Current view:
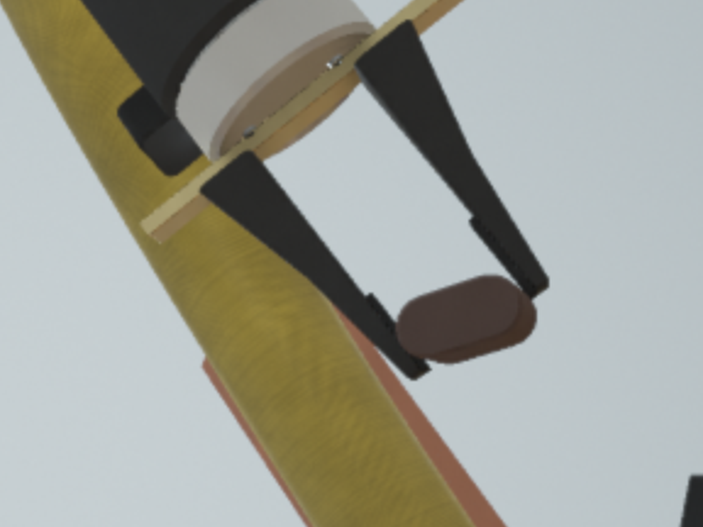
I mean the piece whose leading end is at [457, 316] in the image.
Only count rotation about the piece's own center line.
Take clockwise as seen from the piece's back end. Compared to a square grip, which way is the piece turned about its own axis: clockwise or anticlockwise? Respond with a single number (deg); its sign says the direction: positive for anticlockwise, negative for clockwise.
20
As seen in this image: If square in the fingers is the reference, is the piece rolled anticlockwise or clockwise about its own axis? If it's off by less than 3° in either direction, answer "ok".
Clockwise
